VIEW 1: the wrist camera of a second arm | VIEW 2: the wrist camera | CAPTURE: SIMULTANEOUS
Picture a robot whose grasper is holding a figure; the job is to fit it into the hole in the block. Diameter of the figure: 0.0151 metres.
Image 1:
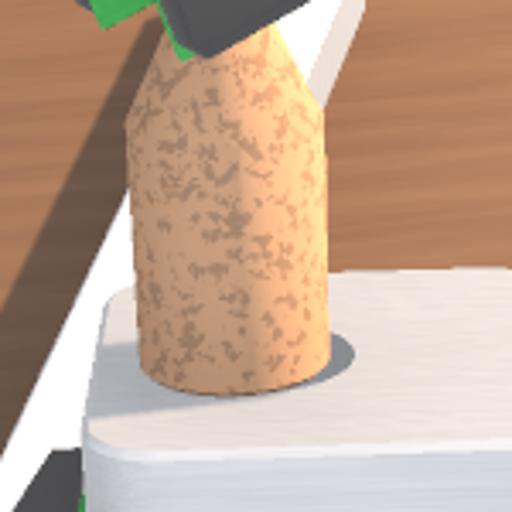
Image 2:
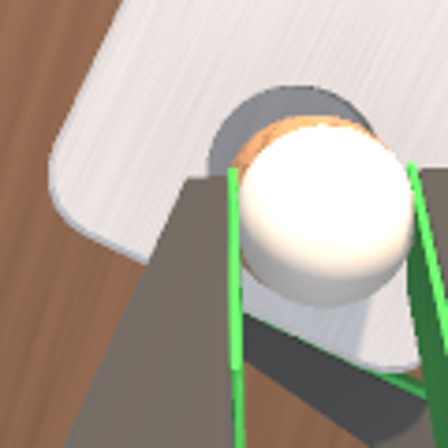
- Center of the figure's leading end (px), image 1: (234, 363)
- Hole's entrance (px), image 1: (254, 355)
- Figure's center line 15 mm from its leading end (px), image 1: (227, 181)
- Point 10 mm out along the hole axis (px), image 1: (250, 237)
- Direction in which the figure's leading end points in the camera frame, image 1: [0.02, 0.92, 0.39]
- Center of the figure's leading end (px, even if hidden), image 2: (307, 199)
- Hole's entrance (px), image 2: (295, 174)
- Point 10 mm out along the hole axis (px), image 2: (299, 177)
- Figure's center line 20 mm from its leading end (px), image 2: (317, 209)
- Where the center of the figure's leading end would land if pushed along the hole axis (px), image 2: (307, 199)
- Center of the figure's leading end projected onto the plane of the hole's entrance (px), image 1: (234, 365)
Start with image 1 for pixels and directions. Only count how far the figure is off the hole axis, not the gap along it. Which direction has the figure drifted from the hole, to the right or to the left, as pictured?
It has drifted to the left.
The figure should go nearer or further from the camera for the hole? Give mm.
Further, 1.9 mm.
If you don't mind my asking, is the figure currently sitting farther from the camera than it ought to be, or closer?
closer
